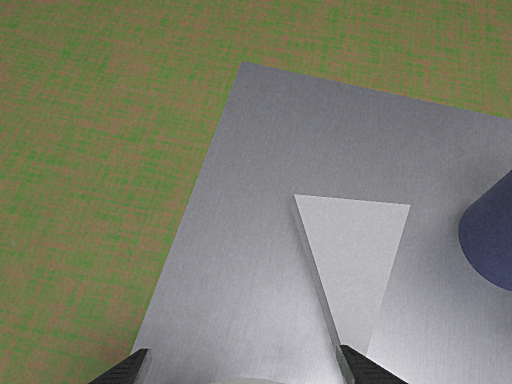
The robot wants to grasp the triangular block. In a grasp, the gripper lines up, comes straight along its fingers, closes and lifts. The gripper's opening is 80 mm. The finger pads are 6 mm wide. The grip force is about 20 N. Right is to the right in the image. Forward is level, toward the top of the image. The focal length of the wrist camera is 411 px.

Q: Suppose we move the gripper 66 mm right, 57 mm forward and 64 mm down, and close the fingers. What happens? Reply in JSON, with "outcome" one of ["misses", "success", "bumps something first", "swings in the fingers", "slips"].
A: {"outcome": "success"}

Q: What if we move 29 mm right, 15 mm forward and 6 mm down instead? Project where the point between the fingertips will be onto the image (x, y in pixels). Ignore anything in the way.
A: [307, 319]

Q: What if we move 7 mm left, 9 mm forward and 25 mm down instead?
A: [230, 339]
